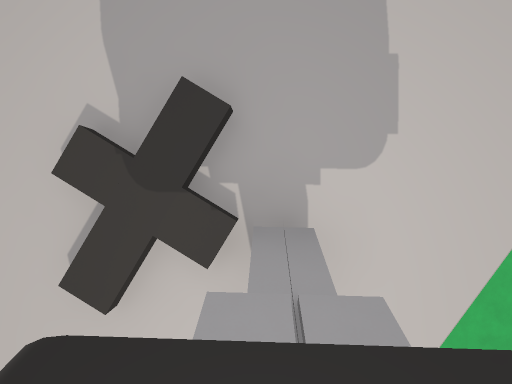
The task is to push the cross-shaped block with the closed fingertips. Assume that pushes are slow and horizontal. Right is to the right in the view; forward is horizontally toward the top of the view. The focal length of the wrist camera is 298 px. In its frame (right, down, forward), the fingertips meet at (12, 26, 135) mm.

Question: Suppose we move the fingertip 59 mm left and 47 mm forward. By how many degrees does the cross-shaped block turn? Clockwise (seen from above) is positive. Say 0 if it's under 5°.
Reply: -43

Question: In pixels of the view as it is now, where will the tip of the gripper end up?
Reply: (152, 145)

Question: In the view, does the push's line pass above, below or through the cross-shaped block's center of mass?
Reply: Above it

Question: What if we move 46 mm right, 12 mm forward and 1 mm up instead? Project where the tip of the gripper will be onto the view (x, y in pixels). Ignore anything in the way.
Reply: (387, 222)
